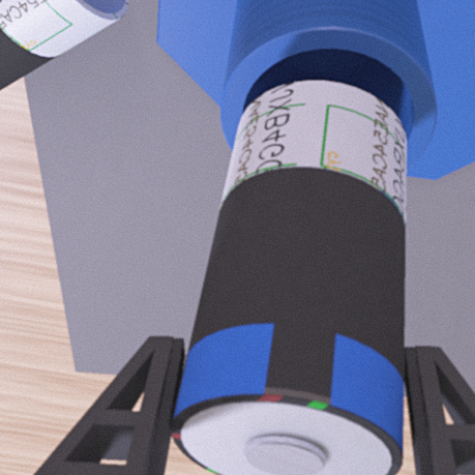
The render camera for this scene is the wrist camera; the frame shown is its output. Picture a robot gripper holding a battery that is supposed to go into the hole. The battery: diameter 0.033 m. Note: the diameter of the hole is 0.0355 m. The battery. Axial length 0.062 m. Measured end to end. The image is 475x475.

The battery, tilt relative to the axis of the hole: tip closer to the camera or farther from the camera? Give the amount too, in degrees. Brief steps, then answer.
Tip at (321, 142)
50 mm back along its center line: (293, 379)
If it were straight, that would be at (322, 364)
The difference has a component of 18.6 px farther from the camera
At about 3.88 px/mm, that's 18.6 / 3.88 = 4.8 mm
Its tail end leans asin(4.8 / 50) = 6° that way, so its tip points closer to the camera
So: closer, 6°
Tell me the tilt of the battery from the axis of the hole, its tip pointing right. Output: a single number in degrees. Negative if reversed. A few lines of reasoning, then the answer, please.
Tip at (321, 142)
50 mm back along its center line: (293, 379)
If it were straight, that would be at (322, 364)
The difference has a component of 30.0 px left
At about 6.74 px/mm, that's 30.0 / 6.74 = 4.5 mm
Its tail end leans asin(4.5 / 50) = 5° that way, so its tip points right
So: +5
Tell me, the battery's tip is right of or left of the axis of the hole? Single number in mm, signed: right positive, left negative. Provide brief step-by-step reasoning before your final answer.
Tip at (321, 142), hole at (327, 120)
Gap along the axis ≈ 9.8 mm
Pushed straight in, it lands at (321, 112)
Its miss has a component of 6.6 px left
Scale that way ≈ 4.86 px/mm
Offset = 6.6 / 4.86 = 1.4 mm
So: -1.4
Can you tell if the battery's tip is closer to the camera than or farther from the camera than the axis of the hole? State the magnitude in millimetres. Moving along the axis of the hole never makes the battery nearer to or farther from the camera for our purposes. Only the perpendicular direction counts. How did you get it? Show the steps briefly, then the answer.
Tip at (321, 142), hole at (327, 120)
Gap along the axis ≈ 9.8 mm
Pushed straight in, it lands at (321, 112)
Its miss has a component of 8.5 px closer to the camera
Scale that way ≈ 3.81 px/mm
Offset = 8.5 / 3.81 = 2.2 mm
So: closer, 2.2 mm
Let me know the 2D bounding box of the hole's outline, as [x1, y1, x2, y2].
[243, 48, 414, 182]
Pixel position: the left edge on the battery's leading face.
(238, 138)
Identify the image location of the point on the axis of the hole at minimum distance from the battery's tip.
(328, 151)
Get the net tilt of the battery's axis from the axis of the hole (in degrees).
8°
